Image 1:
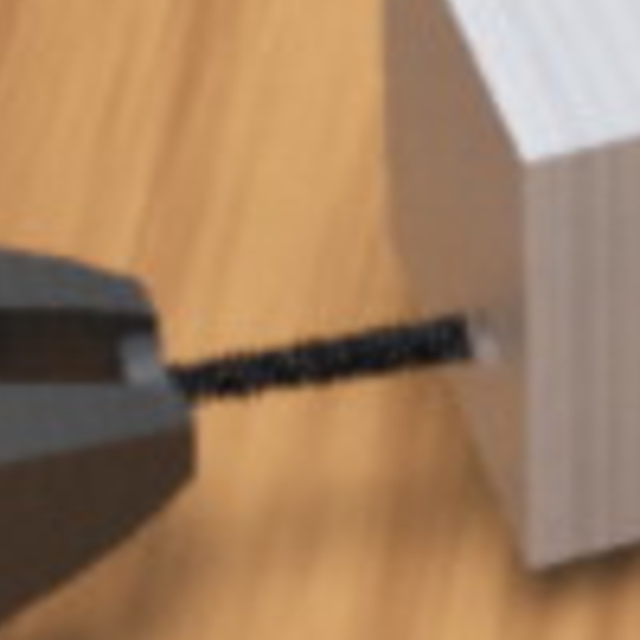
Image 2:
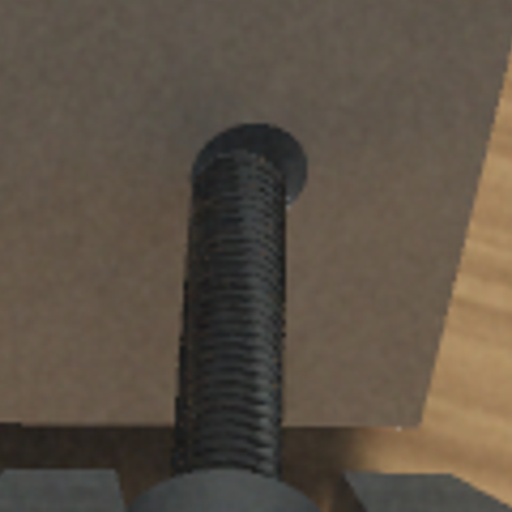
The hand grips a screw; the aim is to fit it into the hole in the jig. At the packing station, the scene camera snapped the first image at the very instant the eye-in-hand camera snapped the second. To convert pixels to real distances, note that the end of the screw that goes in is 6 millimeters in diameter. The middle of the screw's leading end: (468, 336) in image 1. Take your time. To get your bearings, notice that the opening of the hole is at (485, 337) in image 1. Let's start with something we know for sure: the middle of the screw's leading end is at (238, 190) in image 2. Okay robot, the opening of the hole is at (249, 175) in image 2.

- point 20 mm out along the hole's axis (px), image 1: (303, 383)
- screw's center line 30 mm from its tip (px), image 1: (186, 384)
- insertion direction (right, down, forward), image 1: [0.94, -0.18, 0.29]
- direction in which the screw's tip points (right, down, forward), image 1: [0.97, -0.13, 0.19]
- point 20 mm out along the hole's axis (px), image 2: (284, 376)
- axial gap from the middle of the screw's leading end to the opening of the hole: 1.7 mm
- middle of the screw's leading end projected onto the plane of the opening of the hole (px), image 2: (236, 175)
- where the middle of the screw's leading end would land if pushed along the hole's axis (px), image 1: (483, 333)

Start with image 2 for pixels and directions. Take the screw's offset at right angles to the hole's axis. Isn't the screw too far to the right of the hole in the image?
No

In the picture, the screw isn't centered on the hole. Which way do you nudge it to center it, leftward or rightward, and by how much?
Rightward, 0.8 mm

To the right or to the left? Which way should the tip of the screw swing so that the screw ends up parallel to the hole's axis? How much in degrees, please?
left, 7°

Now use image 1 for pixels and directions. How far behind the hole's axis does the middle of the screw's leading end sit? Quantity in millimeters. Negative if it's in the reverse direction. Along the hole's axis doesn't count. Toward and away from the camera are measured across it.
0.6

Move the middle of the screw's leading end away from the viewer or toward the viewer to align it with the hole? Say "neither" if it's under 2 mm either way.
neither

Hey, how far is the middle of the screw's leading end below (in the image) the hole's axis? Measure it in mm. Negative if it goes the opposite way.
-0.5
